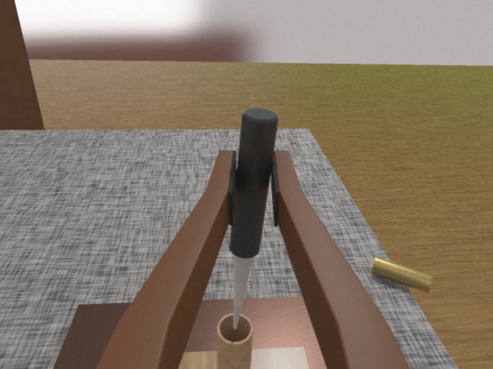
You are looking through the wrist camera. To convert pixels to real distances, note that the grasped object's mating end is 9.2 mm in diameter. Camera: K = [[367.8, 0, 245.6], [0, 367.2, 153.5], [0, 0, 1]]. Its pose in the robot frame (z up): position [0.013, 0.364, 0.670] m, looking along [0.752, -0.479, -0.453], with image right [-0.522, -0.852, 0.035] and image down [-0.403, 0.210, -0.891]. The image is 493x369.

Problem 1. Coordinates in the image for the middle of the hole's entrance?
(235, 327)
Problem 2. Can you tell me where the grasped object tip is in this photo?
(235, 327)
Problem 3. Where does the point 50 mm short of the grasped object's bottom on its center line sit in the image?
(244, 251)
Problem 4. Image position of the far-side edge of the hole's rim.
(235, 315)
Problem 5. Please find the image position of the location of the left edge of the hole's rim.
(219, 327)
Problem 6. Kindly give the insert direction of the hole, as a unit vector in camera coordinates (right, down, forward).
[-0.04, 0.89, 0.45]
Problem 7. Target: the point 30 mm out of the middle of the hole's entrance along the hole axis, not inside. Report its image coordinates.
(236, 286)
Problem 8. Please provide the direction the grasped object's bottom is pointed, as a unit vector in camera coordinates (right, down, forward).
[-0.10, 0.89, 0.44]
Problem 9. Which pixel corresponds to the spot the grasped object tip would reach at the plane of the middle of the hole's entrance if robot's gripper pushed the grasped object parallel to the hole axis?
(234, 335)
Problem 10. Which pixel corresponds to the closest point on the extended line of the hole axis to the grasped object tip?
(235, 320)
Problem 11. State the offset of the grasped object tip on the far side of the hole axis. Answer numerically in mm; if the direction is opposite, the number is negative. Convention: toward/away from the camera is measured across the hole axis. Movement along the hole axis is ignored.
-4.4
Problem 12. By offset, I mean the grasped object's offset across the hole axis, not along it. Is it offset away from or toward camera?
Toward
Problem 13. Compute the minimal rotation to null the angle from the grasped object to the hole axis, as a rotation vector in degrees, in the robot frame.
[-3, 1, 0]
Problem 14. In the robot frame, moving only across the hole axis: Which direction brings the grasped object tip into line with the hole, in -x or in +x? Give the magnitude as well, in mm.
+x, 3.7 mm
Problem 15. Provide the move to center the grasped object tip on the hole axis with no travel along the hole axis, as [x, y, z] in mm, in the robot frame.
[3.7, -2.3, 0.0]
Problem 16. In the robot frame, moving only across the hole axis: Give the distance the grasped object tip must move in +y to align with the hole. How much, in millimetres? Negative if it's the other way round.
-2.3
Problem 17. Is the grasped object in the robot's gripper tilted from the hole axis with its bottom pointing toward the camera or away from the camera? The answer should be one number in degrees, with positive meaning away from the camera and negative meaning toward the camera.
-1
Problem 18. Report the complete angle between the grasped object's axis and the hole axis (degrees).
3°
